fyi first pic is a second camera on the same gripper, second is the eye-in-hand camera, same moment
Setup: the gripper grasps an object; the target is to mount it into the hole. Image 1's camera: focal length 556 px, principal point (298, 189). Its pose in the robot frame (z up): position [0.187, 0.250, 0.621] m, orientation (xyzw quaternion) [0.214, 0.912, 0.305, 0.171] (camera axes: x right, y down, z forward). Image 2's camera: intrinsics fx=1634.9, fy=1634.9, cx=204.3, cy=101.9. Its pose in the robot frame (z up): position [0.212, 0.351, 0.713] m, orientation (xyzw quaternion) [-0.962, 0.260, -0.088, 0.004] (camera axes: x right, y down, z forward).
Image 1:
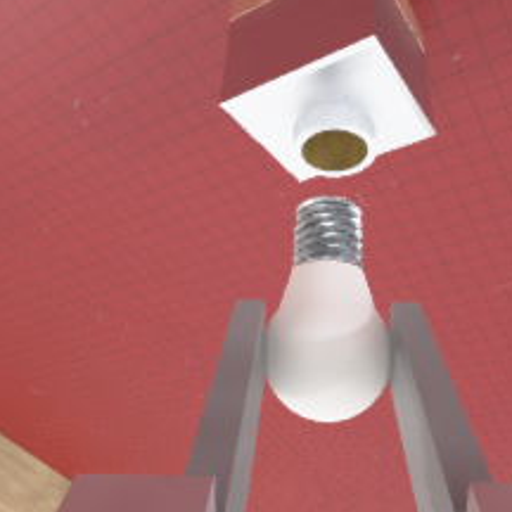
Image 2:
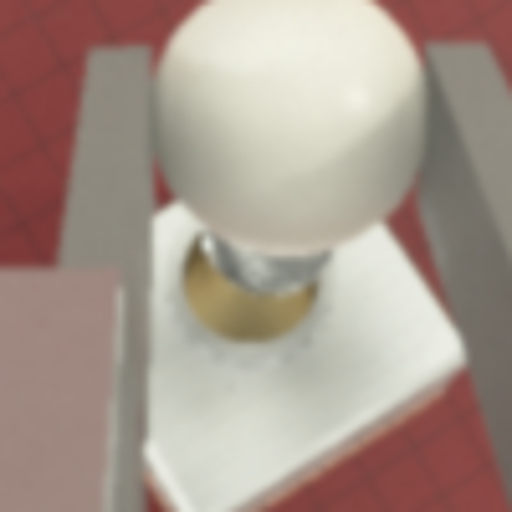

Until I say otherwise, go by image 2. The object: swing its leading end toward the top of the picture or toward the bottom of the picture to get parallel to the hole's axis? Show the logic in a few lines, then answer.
Leading end at (269, 232)
30 mm back along its center line: (285, 136)
If it were straight, that would be at (281, 163)
The difference has a component of 27.3 px toward the top of the picture
At about 9.13 px/mm, that's 27.3 / 9.13 = 3.0 mm
Its tail end leans asin(3.0 / 30) = 6° that way, so its leading end points toward the bottom of the picture
So: up
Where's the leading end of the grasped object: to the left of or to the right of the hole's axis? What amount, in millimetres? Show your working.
Leading end at (269, 232), hole at (250, 275)
Gap along the axis ≈ 17.9 mm
Pushed straight in, it lands at (263, 264)
Its miss has a component of 13.1 px to the right
Scale that way ≈ 7.56 px/mm
Offset = 13.1 / 7.56 = 1.7 mm
So: 1.7 mm right
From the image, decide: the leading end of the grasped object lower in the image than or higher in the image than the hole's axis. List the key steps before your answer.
Leading end at (269, 232), hole at (250, 275)
Gap along the axis ≈ 17.9 mm
Pushed straight in, it lands at (263, 264)
Its miss has a component of 10.3 px toward the top of the picture
Scale that way ≈ 7.42 px/mm
Offset = 10.3 / 7.42 = 1.4 mm
So: higher
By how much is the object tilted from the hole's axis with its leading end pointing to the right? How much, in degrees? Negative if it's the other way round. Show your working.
Leading end at (269, 232)
30 mm back along its center line: (285, 136)
If it were straight, that would be at (281, 163)
The difference has a component of 4.1 px to the right
At about 9.53 px/mm, that's 4.1 / 9.53 = 0.4 mm
Its tail end leans asin(0.4 / 30) = 1° that way, so its leading end points to the left
So: -1
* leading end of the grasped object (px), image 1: (328, 210)
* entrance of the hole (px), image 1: (334, 151)
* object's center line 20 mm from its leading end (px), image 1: (327, 286)
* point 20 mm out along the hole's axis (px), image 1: (335, 214)
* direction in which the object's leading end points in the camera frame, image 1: [0.04, -0.87, 0.48]
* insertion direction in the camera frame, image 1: [0.02, -0.82, 0.57]
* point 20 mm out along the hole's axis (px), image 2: (256, 239)
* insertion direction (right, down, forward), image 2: [-0.01, 0.32, 0.95]
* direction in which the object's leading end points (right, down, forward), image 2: [-0.02, 0.41, 0.91]
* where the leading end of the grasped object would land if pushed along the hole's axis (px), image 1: (327, 154)
